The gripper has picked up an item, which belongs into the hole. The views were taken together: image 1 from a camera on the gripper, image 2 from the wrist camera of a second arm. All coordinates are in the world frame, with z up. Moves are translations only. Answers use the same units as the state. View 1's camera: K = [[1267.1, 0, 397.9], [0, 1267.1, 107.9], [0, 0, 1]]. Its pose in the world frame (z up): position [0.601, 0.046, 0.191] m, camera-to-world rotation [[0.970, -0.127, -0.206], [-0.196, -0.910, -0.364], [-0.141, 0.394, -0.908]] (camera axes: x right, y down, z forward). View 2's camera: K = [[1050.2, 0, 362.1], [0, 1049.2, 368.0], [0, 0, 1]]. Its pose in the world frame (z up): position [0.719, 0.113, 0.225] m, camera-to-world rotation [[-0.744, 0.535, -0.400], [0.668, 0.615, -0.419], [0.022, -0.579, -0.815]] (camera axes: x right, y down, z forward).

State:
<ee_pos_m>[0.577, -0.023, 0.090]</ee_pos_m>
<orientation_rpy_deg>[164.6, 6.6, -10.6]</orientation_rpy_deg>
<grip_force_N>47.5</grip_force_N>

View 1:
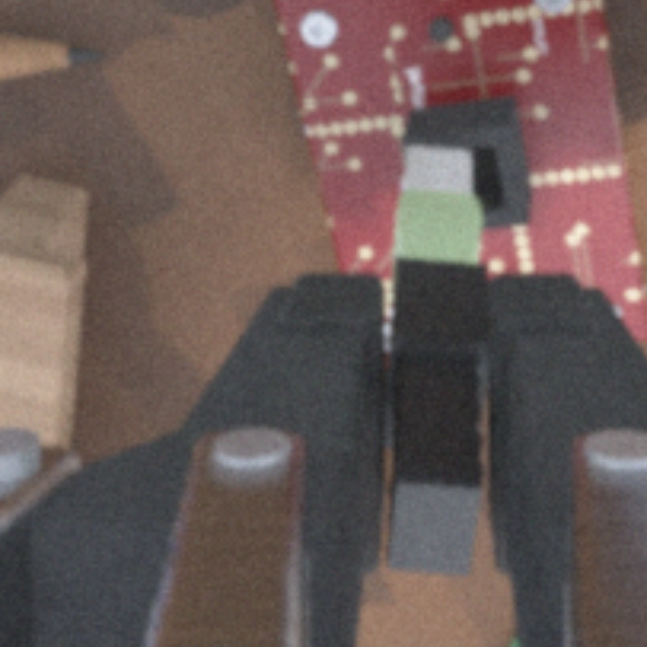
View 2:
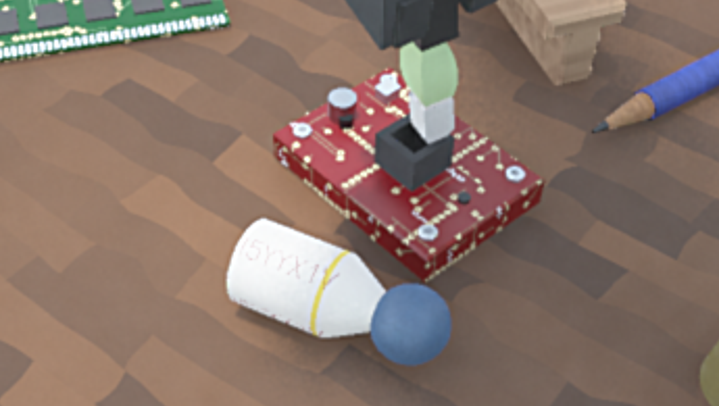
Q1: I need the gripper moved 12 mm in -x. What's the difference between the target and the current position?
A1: [-0.012, 0.000, 0.000]
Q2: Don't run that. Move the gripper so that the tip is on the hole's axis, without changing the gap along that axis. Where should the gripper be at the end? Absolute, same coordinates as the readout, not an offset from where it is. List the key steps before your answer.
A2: Now at [0.577, -0.023, 0.090]
Move by [0.003, -0.003, 0.000]
x: 0.577 + 0.003 = 0.580
y: -0.023 - 0.003 = -0.026
z: 0.090 + 0.000 = 0.090
=> [0.580, -0.026, 0.090]
